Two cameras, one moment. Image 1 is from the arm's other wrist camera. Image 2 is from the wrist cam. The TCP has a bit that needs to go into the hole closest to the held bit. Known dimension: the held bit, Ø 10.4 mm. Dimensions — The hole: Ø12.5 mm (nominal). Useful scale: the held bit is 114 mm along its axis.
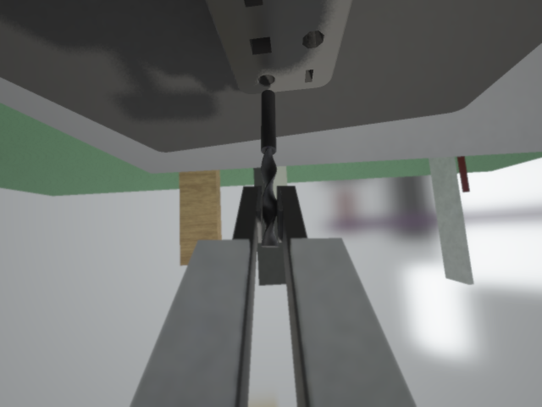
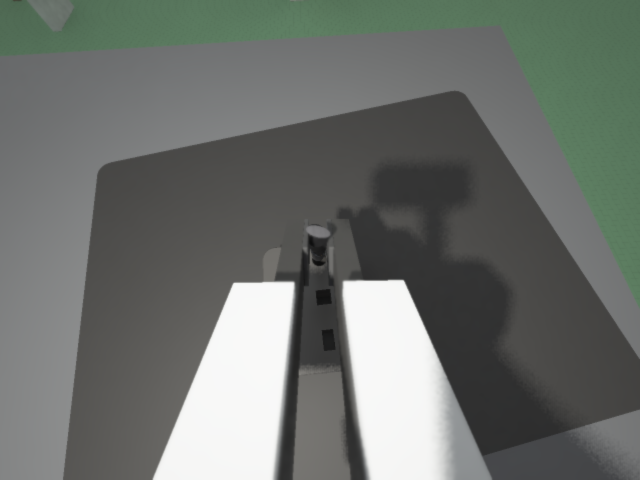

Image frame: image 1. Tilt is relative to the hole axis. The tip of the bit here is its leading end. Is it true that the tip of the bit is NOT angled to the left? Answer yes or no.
yes
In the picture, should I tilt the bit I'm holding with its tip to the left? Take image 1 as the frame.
Yes
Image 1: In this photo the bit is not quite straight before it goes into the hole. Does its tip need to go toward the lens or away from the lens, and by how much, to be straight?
Toward the lens, 16°
